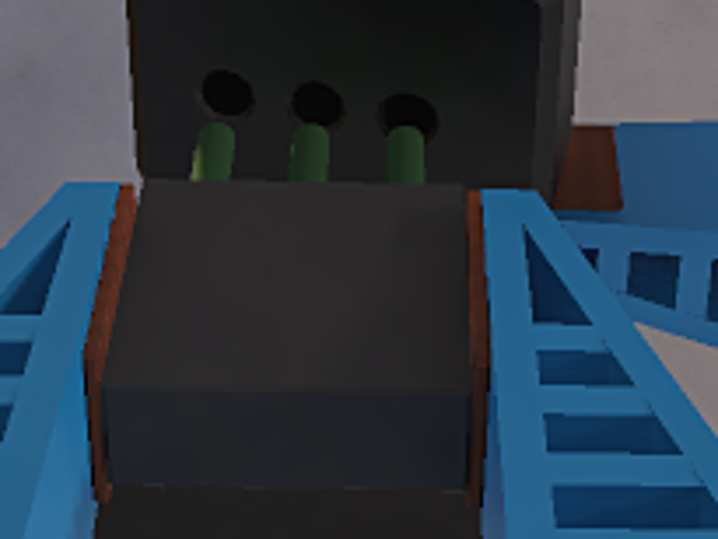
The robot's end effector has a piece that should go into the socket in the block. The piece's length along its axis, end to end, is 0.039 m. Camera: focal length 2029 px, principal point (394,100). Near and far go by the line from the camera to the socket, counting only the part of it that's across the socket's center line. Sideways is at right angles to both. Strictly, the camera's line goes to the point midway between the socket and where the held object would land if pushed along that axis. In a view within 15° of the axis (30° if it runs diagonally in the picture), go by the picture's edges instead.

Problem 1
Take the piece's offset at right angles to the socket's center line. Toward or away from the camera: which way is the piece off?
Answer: Away from the camera

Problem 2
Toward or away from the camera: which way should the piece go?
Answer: Toward the camera

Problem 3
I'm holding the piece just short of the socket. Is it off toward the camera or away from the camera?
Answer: It's off away from the camera.

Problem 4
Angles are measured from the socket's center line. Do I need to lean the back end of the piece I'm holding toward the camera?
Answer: No.

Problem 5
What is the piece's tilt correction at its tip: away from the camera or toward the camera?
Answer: The tip needs 5° toward the camera.

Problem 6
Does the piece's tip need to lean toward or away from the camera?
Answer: It needs to lean toward the camera.

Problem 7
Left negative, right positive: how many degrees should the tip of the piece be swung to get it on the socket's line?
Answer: 10°

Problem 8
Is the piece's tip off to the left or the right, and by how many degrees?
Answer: The left, 10°

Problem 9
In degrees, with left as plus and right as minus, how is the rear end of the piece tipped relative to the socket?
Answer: -10°

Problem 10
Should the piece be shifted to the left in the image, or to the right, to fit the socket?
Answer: It should be shifted to the left.
